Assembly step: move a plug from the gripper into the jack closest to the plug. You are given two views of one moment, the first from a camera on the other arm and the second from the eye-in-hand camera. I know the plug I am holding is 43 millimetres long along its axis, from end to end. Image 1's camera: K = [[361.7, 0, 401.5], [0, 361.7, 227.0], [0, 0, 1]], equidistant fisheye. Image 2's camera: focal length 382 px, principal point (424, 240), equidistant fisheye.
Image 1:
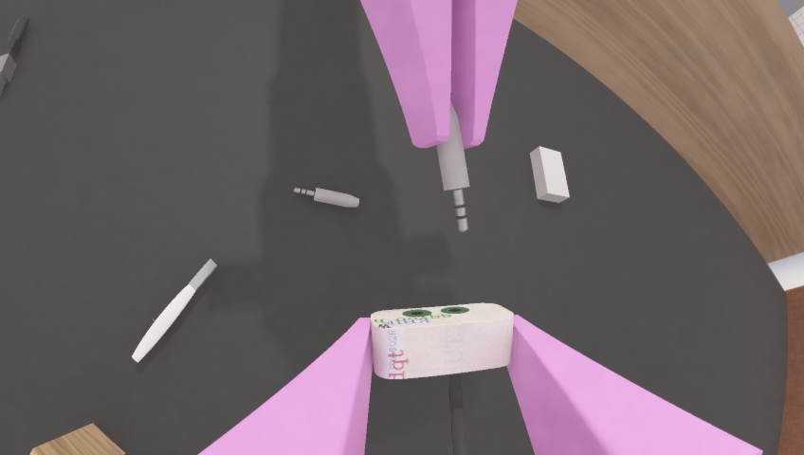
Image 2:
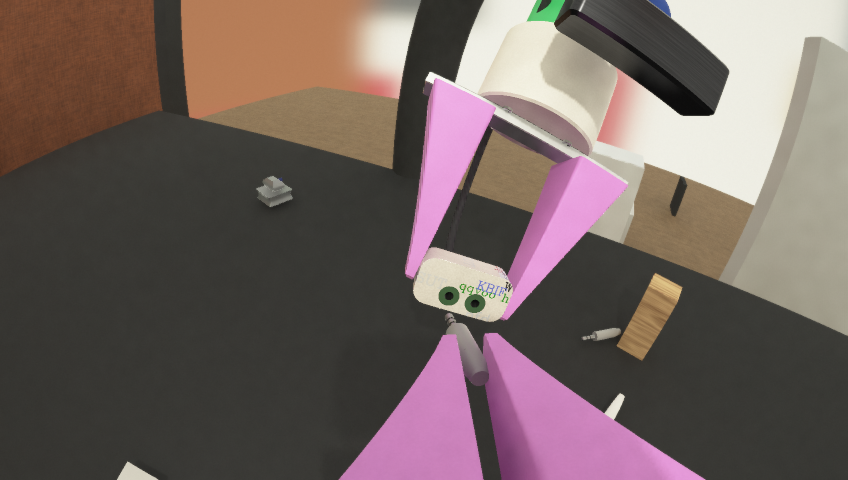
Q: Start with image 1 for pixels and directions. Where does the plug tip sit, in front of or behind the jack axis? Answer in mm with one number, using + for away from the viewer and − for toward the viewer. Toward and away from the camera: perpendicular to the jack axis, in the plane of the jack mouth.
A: -1.6
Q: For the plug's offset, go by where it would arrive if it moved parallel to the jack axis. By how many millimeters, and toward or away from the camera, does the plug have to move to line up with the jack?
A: 1.6 mm away from the camera.
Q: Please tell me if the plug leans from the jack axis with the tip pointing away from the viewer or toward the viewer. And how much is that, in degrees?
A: 7° away
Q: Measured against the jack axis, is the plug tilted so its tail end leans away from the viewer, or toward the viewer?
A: Toward
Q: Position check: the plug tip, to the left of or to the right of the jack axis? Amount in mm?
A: 3.3 mm right
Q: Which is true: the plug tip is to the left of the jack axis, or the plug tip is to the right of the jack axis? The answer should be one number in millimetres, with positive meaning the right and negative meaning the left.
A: +3.3
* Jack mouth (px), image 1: (454, 310)
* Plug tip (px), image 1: (463, 231)
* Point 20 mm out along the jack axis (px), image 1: (453, 251)
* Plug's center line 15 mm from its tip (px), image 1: (456, 185)
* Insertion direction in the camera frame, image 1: [0.03, 1.00, 0.01]
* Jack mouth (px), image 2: (448, 296)
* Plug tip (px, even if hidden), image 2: (448, 316)
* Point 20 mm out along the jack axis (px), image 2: (451, 316)
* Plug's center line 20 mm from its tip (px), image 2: (461, 341)
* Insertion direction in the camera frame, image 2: [0.00, -0.28, 0.96]
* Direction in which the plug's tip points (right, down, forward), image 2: [-0.16, -0.25, 0.96]
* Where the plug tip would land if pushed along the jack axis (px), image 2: (445, 289)
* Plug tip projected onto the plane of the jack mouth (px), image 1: (464, 311)
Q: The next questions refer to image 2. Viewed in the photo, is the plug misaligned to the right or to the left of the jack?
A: Left
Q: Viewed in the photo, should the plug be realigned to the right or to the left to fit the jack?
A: Right
